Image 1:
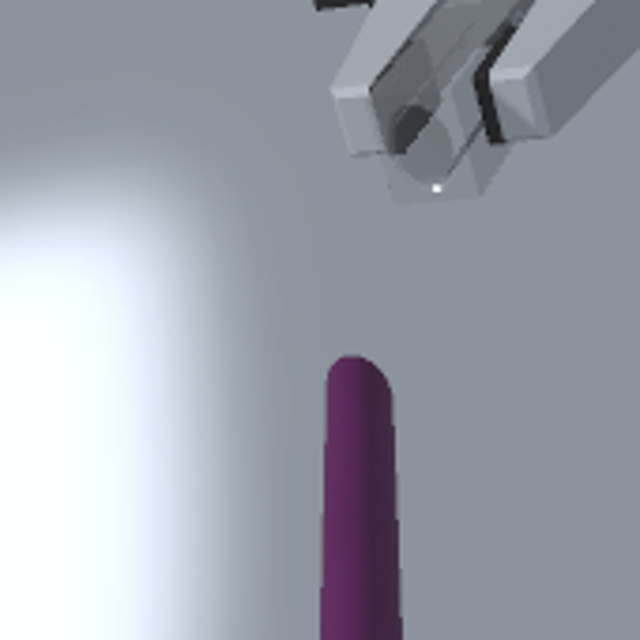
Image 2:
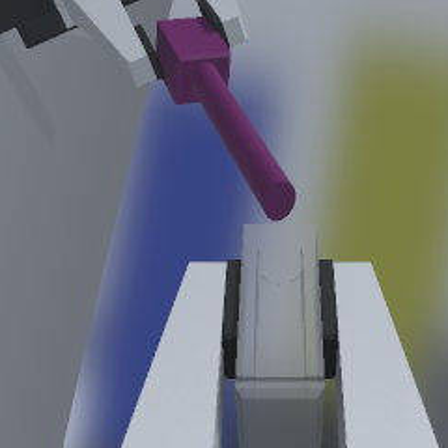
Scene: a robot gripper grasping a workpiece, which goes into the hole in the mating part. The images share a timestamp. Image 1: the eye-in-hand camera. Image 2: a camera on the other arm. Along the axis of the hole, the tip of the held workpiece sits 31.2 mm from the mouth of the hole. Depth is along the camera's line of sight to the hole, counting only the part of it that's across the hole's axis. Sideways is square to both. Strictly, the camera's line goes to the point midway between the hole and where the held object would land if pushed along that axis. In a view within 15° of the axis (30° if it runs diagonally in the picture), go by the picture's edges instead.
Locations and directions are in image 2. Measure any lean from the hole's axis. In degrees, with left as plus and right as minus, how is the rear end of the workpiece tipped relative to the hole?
+21°
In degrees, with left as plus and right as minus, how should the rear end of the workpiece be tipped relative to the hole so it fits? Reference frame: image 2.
-21°
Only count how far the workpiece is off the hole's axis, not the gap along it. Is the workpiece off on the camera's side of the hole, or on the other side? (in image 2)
the other side
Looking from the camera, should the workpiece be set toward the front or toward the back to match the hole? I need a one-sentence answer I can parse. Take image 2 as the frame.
It should be set toward the front.
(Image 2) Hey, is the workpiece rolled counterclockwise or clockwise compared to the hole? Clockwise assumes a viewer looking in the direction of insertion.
counterclockwise
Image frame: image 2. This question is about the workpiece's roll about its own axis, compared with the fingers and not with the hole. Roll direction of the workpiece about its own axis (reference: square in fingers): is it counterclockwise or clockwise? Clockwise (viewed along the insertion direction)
counterclockwise
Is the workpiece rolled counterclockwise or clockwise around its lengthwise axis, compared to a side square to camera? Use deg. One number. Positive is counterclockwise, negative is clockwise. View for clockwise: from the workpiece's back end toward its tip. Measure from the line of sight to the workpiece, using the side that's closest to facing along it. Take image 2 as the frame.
30
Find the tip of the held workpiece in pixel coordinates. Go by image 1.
(359, 393)
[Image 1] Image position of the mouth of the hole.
(422, 148)
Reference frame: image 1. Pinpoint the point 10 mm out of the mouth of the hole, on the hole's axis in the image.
(393, 187)
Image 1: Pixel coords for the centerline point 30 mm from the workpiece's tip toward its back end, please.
(361, 562)
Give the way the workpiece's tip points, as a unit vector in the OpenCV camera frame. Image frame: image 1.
[0.01, -0.50, 0.87]
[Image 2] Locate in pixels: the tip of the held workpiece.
(280, 201)
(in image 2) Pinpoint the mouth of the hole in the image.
(279, 258)
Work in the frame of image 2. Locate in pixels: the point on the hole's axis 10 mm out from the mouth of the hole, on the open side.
(279, 217)
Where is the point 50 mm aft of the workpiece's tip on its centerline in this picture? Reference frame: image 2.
(205, 81)
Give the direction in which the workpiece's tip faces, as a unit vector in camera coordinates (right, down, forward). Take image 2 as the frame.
[0.36, 0.46, -0.81]
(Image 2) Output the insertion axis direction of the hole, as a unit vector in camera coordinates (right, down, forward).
[0.00, 0.50, -0.86]
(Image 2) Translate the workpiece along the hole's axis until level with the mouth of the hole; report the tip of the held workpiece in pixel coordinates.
(280, 317)
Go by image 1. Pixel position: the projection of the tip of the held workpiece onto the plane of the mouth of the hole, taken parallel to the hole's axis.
(450, 250)
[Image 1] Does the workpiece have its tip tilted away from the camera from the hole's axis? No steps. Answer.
yes
